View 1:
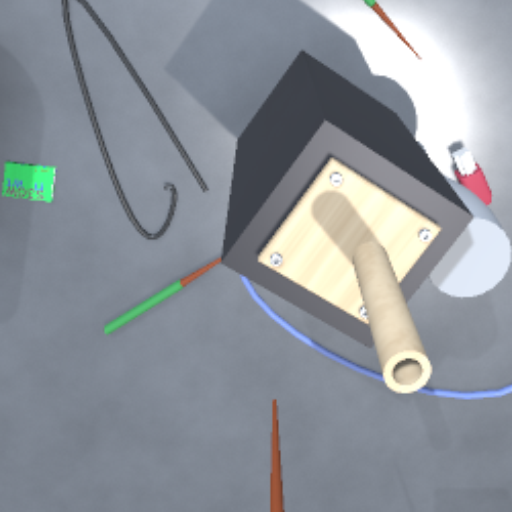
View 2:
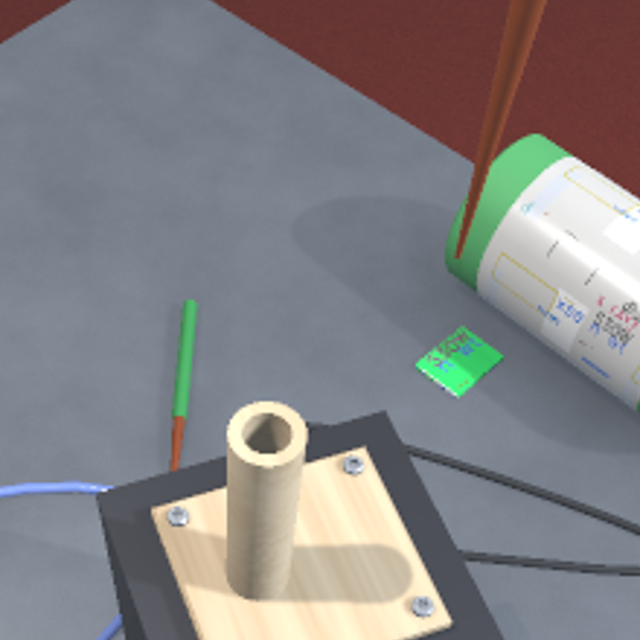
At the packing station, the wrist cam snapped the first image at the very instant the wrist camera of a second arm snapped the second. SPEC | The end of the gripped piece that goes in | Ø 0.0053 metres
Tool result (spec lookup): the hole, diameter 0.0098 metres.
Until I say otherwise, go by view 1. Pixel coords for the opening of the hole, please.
[407, 372]

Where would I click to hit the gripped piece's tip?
[274, 400]

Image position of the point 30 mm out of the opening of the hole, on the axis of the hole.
[442, 479]

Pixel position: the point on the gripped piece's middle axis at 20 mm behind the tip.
[276, 486]

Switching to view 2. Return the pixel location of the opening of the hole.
[267, 433]

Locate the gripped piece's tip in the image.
[457, 257]

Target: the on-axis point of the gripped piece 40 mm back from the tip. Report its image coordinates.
[516, 43]

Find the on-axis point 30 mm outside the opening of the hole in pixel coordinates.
[275, 317]

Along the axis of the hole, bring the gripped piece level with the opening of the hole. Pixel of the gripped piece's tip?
[437, 328]

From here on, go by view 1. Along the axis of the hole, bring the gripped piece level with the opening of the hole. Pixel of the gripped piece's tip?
[273, 343]

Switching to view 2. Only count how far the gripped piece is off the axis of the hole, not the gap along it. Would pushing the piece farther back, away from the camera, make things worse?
Yes

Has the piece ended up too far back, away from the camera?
Yes

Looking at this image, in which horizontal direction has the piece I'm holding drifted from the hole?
To the right.

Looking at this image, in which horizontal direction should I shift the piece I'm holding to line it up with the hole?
To the left.
